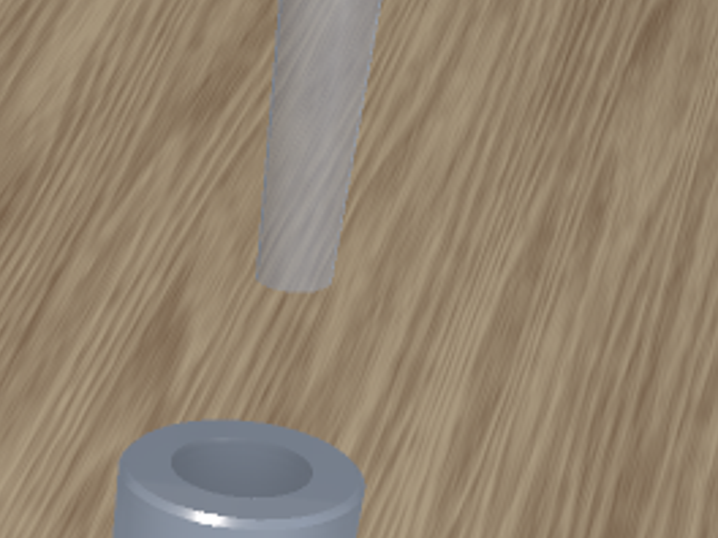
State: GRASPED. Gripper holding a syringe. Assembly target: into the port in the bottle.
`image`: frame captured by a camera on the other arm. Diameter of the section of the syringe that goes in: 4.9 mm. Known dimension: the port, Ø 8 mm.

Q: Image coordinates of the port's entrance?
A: [241, 466]
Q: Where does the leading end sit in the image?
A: [293, 278]
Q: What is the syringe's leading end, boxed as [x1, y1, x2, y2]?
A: [256, 265, 331, 292]
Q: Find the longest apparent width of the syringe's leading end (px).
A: 75 px
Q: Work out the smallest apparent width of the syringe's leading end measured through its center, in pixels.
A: 26 px
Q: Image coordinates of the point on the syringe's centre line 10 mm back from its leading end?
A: [319, 81]
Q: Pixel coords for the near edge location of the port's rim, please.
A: [236, 496]
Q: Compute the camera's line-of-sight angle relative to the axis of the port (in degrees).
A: 65°
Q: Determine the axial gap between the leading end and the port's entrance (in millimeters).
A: 11 mm
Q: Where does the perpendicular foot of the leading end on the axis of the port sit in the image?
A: [265, 280]
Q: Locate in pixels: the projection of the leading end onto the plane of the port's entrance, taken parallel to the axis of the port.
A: [267, 464]
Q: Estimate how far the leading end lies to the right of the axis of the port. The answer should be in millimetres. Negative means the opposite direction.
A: 1
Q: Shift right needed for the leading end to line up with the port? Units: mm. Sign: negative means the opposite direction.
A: -1
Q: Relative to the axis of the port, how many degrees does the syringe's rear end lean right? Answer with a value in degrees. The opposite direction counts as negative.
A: -1
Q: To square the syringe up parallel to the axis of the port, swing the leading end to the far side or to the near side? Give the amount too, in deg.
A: Near side, 3°
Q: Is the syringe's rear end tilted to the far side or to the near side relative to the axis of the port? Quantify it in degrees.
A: Near side, 3°
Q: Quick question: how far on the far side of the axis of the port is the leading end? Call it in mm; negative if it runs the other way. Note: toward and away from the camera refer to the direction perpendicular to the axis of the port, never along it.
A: 1
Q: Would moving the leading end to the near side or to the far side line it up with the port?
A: Near side
